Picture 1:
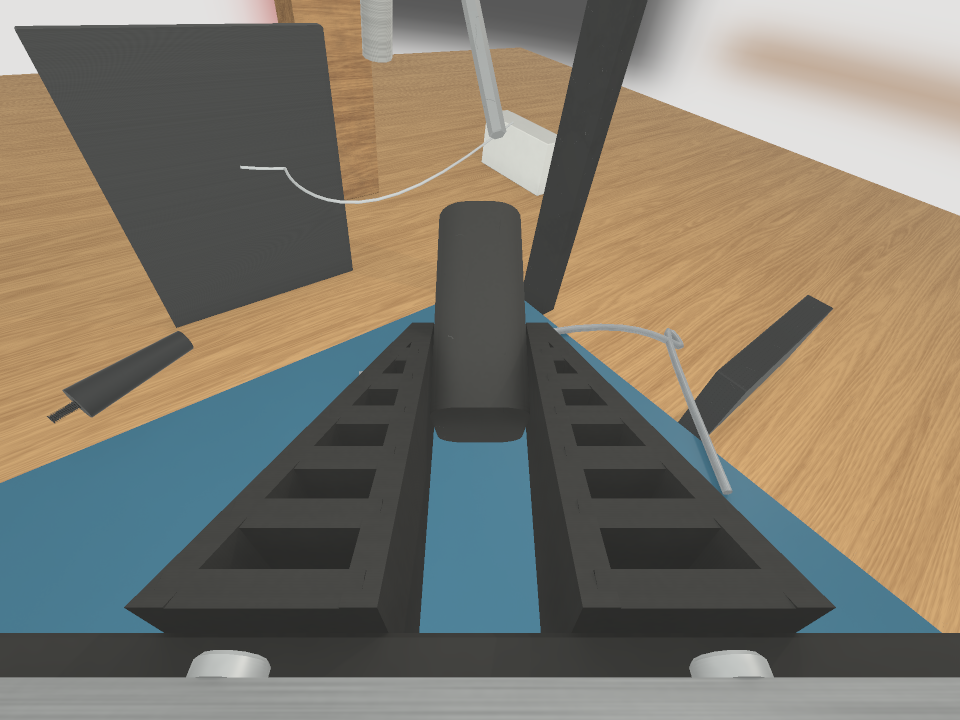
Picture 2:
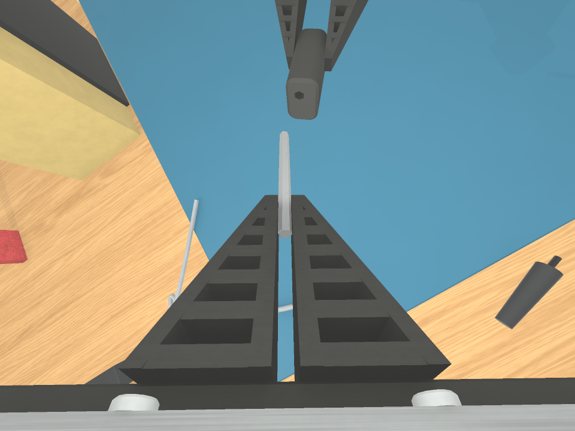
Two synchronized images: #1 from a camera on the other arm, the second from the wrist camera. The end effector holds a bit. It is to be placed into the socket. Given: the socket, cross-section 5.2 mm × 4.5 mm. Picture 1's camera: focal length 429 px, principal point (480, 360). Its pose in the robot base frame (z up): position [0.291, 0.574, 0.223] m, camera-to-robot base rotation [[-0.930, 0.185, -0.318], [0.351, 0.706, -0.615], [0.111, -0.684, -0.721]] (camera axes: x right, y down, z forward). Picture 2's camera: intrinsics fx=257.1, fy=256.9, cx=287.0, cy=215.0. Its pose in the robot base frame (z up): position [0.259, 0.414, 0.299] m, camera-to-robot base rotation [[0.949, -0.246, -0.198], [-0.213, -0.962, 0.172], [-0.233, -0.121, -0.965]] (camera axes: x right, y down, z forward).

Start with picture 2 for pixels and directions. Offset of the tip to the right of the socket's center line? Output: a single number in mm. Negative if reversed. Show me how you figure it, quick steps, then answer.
Tip at (284, 134), socket at (299, 96)
Gap along the axis ≈ 27.7 mm
Pushed straight in, it lands at (293, 94)
Its miss has a component of 5.7 px to the left
Scale that way ≈ 1.92 px/mm
Offset = 5.7 / 1.92 = 3.0 mm
So: -3.0
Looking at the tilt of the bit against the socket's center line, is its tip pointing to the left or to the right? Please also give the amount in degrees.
6° left
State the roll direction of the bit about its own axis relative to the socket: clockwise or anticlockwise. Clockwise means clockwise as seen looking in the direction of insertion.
anticlockwise
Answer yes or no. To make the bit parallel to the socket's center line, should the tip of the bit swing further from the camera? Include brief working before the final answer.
If it were straight, the bit would be seen about 48° from end-on
It's seen about 25° from end-on
Its tail end leans 48 - 25 = 23° nearer to the camera, so its tip points further from the camera
So: no
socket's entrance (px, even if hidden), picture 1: (486, 226)
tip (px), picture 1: (497, 135)
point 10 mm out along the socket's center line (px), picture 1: (486, 191)
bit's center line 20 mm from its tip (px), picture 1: (481, 55)
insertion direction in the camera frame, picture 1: [0.00, 0.92, -0.39]
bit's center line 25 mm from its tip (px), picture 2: (284, 161)
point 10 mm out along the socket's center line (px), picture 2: (296, 109)
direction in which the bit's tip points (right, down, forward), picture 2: [-0.01, -0.67, 0.74]
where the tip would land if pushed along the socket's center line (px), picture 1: (499, 225)
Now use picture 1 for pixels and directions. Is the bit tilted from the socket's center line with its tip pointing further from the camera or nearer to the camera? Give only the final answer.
further
